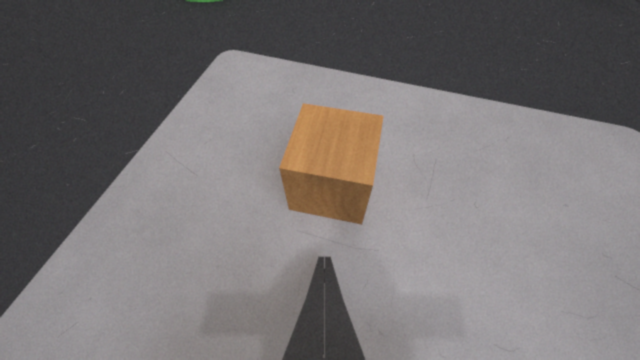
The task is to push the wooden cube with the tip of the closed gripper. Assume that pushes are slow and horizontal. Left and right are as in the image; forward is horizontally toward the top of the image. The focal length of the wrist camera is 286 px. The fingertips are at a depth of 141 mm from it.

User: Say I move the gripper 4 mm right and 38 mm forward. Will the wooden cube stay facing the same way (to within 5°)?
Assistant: Yes.
